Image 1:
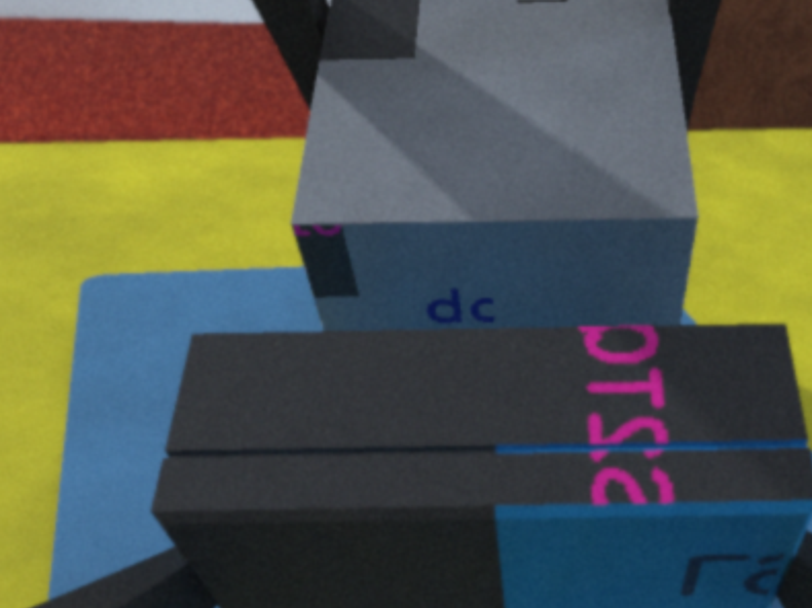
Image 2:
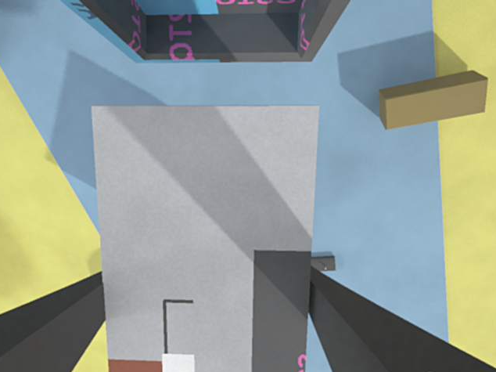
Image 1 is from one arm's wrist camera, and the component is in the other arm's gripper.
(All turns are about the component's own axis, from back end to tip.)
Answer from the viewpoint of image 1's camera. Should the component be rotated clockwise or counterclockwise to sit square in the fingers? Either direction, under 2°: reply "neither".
counterclockwise

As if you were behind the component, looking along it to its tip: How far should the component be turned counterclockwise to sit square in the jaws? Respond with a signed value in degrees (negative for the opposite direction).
-3

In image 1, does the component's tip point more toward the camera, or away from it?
toward
